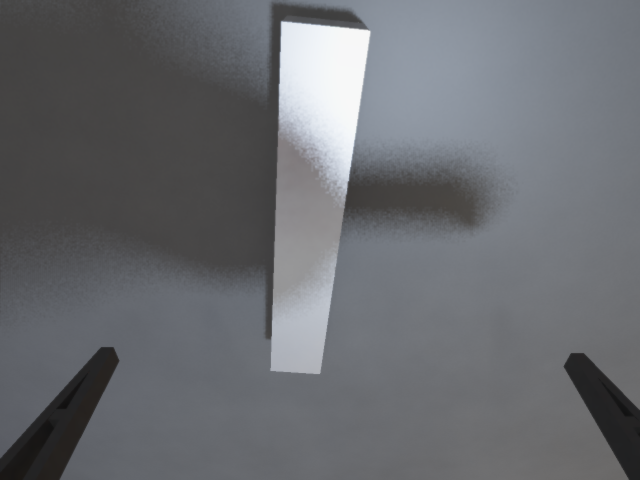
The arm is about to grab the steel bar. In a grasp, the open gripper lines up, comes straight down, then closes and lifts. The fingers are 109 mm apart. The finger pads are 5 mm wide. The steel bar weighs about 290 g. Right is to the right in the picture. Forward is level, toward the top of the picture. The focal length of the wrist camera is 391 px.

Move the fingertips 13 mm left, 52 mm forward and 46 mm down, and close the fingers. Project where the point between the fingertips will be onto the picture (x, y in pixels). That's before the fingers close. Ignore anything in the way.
[290, 83]

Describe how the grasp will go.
It's held firmly, and lifts cleanly.
